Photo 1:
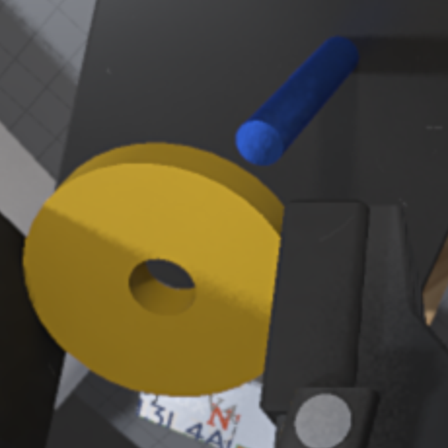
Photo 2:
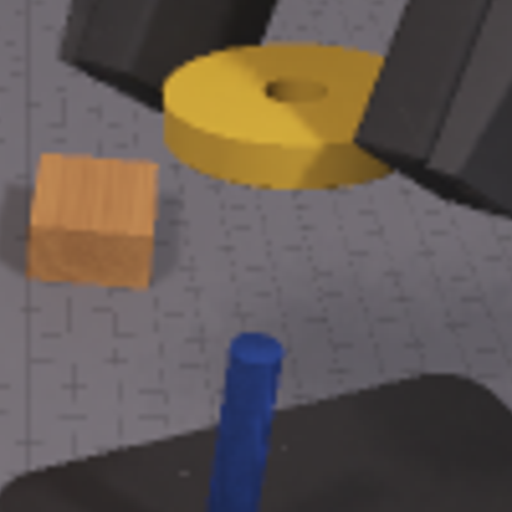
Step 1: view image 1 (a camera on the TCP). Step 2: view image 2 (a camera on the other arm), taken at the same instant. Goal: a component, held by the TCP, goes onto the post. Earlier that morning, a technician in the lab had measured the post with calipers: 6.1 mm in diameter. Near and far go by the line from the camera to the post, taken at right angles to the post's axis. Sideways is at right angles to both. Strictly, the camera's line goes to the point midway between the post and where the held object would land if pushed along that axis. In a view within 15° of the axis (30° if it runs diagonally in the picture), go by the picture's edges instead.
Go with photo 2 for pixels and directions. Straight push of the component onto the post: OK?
Not yet. Swing the component's rear end 6 degrees right and 4 degrees toward the camera, pivoting on its leading end. Shift the component 2.1 mm toward the camera. Then slide it straight on.

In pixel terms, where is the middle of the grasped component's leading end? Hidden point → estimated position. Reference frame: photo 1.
[177, 262]

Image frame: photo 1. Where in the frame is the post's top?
[259, 143]

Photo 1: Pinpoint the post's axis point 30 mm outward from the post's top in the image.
[150, 264]

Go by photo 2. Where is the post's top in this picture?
[256, 348]

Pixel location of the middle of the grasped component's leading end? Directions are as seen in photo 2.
[293, 135]

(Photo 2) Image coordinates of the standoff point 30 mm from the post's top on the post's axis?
[292, 109]

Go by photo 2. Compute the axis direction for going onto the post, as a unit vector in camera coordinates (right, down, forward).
[-0.06, 0.81, 0.59]

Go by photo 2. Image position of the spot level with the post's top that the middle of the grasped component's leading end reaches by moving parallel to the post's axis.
[262, 338]

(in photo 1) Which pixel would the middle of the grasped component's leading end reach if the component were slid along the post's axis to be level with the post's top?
[267, 158]

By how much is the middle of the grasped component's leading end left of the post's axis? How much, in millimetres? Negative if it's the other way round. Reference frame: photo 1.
-1.9

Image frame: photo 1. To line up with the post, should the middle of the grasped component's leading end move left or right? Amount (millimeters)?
Left, 1.9 mm
